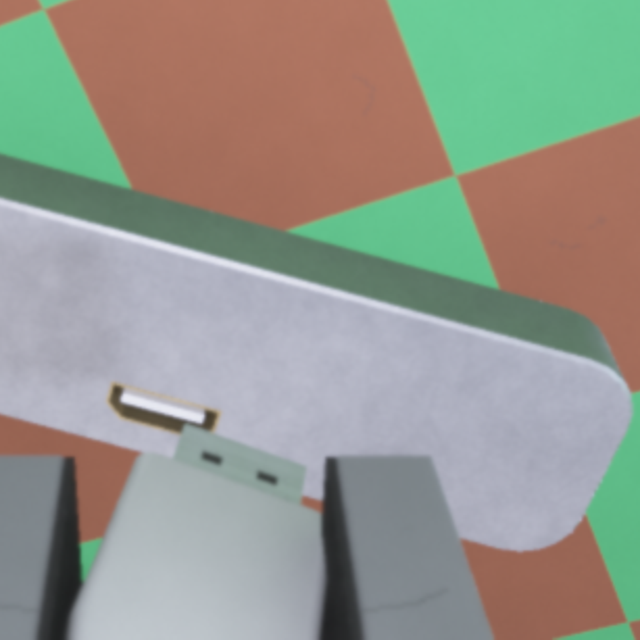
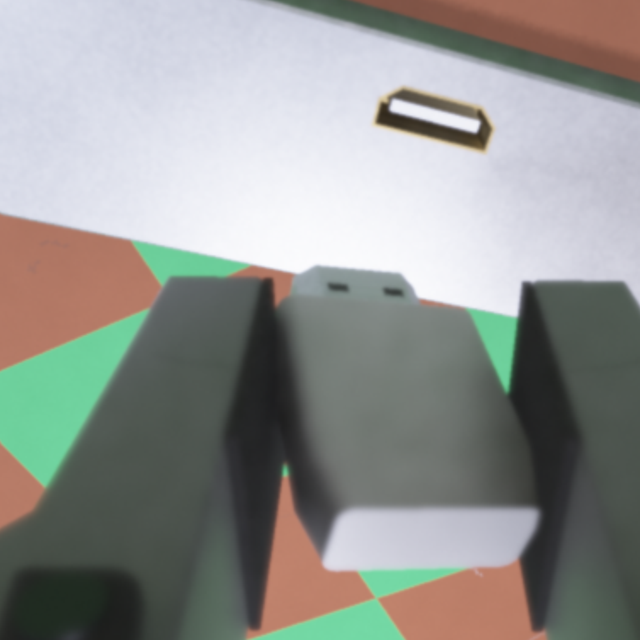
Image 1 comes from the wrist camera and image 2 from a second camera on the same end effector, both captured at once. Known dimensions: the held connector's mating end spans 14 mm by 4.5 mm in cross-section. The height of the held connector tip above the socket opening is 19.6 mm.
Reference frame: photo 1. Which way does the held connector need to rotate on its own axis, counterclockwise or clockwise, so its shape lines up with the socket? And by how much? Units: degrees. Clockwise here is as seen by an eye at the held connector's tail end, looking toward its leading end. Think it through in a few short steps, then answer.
Across its leading end, its midline runs from (181, 438) to (301, 481)
Matched to the socket, that would run from (181, 436) to (301, 482)
So it's rolled about 2° counterclockwise
So: 2 degrees clockwise
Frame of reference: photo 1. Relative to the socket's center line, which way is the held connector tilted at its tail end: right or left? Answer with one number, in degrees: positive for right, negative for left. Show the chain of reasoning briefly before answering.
Leading end at (240, 459)
20 mm back along its center line: (204, 598)
If it were straight, that would be at (231, 619)
The difference has a component of 30.0 px left
At about 10.86 px/mm, that's 30.0 / 10.86 = 2.8 mm
Its tail end leans asin(2.8 / 20) = 8° that way, so its leading end points right
So: -8
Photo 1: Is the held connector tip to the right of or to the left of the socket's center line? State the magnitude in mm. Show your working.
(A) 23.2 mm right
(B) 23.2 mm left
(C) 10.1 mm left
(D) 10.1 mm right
Leading end at (240, 459), socket at (161, 412)
Gap along the axis ≈ 19.6 mm
Pushed straight in, it lands at (247, 347)
Its miss has a component of 77.6 px right
Scale that way ≈ 7.65 px/mm
Offset = 77.6 / 7.65 = 10.1 mm
So: D
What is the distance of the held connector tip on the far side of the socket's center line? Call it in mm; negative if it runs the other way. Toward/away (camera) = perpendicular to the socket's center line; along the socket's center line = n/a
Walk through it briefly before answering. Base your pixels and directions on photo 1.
Photo 1: leading end at (240, 459), socket at (161, 412)
Photo 2: leading end at (354, 283), socket at (436, 118)
Let g be the gap along the axis, d the offset away from photo 1's camera, and s the offset to the right in photo 1
s ≈ 10.1 mm
In photo 1 it looks 3.4 mm out along the axis: 0.66 g + 0.75 d - 0.04 s = 3.4
In photo 2 it looks 12.7 mm out along the axis: 0.37 g - 0.82 d - 0.43 s = 12.7
Solving: g = 19.4 mm, d = -12.0 mm
So: -12.0
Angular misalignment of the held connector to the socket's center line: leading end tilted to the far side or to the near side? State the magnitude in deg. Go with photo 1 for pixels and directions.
5 degrees to the far side
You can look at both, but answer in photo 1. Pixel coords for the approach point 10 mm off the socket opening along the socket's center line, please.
(152, 468)
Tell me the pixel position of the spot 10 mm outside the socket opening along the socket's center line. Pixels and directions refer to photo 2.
(447, 151)
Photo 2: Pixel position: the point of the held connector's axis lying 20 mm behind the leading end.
(392, 407)
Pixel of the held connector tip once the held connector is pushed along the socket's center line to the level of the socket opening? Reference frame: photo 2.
(345, 205)
